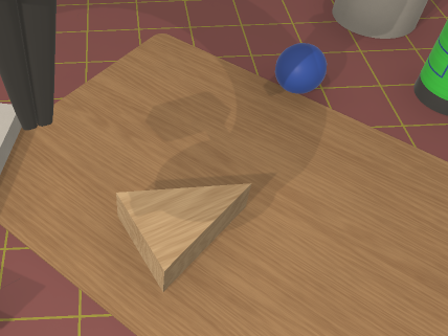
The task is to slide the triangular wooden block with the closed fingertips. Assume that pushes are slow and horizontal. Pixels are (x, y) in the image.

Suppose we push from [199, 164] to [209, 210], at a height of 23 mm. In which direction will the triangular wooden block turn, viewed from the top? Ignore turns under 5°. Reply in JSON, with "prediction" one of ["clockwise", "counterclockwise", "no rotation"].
{"prediction": "clockwise"}
